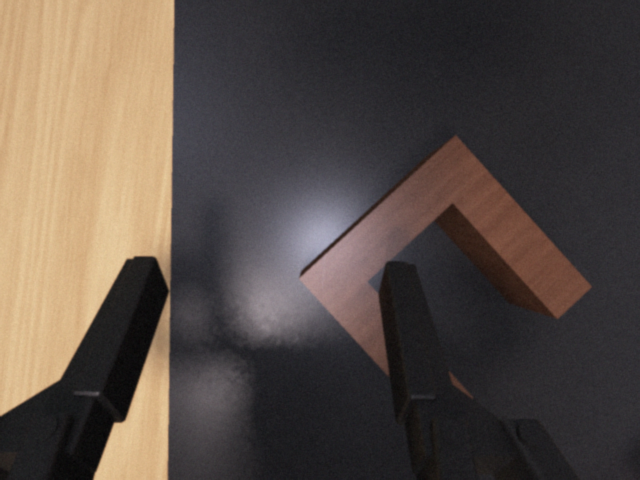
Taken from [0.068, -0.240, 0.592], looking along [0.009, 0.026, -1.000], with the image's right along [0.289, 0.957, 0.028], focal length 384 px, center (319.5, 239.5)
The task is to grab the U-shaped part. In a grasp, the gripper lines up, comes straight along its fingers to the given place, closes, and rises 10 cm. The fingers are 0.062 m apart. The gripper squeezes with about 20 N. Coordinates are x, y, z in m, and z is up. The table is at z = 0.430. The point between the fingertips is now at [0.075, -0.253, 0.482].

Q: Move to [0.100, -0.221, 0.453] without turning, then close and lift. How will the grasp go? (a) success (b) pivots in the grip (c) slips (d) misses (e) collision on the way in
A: a
